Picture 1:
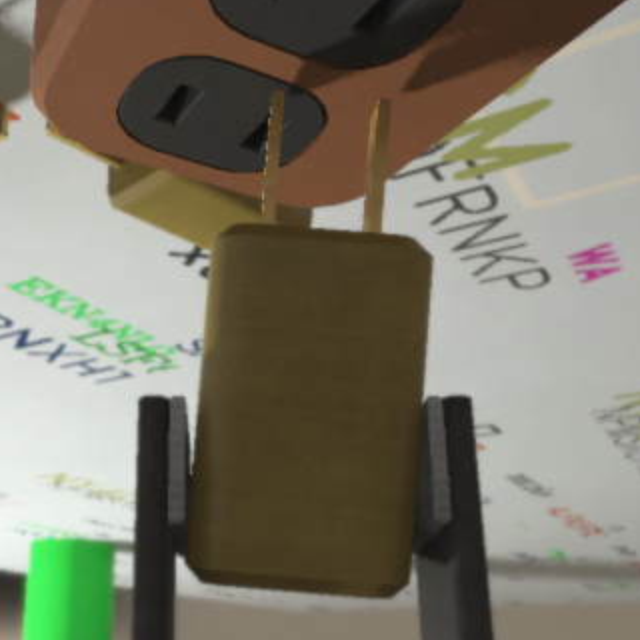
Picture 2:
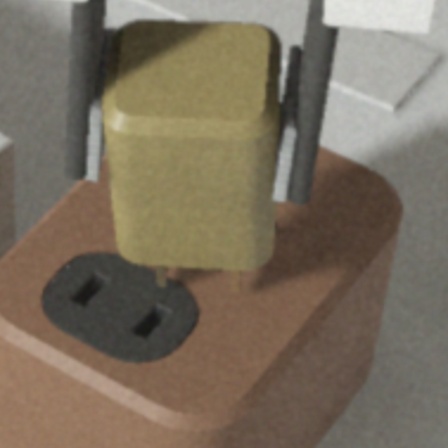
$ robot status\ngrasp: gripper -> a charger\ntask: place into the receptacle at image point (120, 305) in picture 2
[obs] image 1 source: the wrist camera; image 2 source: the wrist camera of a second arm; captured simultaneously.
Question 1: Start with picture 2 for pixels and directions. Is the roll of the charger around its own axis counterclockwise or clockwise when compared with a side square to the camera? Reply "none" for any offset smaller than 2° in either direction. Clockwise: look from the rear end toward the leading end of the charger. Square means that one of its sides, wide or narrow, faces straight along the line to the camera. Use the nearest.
Clockwise

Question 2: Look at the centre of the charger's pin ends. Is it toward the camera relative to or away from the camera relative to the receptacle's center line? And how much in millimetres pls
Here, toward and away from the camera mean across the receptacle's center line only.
Away, 6 mm

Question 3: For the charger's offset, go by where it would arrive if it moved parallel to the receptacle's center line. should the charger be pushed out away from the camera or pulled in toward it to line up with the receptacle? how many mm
pulled in toward the camera, 6 mm

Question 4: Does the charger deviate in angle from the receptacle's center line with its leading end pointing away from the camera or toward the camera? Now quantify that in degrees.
Away, 12°

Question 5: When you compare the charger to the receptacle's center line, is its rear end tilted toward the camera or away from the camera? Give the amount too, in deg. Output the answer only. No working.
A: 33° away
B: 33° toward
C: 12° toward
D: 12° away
C

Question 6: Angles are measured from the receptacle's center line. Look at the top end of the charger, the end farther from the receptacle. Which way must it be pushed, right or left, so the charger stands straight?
Right

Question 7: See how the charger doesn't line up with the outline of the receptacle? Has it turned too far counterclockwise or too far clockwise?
counterclockwise

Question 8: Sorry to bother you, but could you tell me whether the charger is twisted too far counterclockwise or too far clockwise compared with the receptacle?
Counterclockwise

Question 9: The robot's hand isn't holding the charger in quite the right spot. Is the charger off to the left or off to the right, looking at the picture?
It's off to the right.

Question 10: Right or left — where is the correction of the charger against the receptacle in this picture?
Left
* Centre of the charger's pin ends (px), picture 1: [329, 103]
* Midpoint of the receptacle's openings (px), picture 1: [222, 120]
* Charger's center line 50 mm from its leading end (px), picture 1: [297, 511]
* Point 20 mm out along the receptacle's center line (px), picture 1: [219, 260]
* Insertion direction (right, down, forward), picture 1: [0.02, -0.97, 0.25]
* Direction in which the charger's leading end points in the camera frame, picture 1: [0.08, -1.00, 0.05]
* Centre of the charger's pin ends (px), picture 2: [200, 274]
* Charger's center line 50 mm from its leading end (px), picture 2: [193, 104]
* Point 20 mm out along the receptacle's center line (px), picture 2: [124, 224]
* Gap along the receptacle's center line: 2 mm
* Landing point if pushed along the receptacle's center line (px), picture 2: [199, 283]
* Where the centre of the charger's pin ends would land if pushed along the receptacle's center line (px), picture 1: [328, 87]
